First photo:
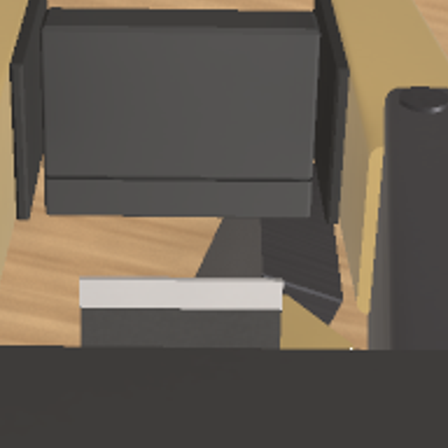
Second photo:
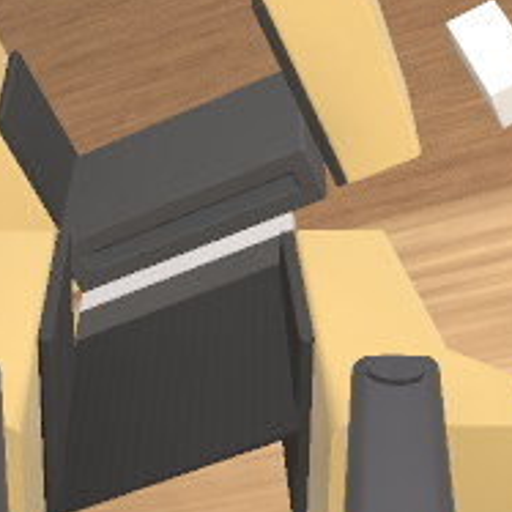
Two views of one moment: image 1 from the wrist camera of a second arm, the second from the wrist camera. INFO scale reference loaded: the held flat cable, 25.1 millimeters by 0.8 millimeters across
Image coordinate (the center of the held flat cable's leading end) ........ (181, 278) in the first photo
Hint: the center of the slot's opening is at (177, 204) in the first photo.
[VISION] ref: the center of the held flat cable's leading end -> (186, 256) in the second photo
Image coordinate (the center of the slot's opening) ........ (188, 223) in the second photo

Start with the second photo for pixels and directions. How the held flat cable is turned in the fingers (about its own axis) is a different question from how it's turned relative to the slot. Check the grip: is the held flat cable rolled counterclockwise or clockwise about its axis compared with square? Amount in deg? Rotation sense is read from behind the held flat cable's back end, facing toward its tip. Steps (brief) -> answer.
Across its tip, its midline runs from (86, 295) to (290, 215)
Square in the fingers, that would run from (74, 254) to (299, 258)
So it's rolled about 25° counterclockwise
=> 25 degrees counterclockwise
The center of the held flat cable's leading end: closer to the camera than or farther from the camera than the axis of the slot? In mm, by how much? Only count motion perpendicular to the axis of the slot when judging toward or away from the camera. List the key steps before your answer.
The second photo: tip at (186, 256), slot at (188, 223)
The first photo: tip at (181, 278), slot at (177, 204)
Let g be the gap along the axis, d the offset away from the second photo's camera, and s the offset to the right in the second photo
s ≈ 0.0 mm
In the second photo it looks 3.7 mm out along the axis: 0.48 g + 0.88 d = 3.7
In the first photo it looks 9.2 mm out along the axis: 0.89 g - 0.4 d - 0.22 s = 9.2
Solving: g = 9.8 mm, d = -1.2 mm
=> 1.2 mm closer
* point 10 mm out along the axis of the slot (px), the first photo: (176, 276)
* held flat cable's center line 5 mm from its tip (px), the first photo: (180, 313)
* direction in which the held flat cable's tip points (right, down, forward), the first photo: [0.01, -0.93, -0.38]
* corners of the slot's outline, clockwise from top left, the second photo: (83, 256), (291, 173), (298, 188), (91, 269)
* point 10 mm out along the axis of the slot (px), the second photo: (185, 266)
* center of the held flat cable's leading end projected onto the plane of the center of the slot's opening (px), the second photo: (189, 214)
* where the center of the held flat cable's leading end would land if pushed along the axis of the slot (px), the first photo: (182, 208)
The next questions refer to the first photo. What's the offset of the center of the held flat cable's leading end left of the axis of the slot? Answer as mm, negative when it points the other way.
-0.5
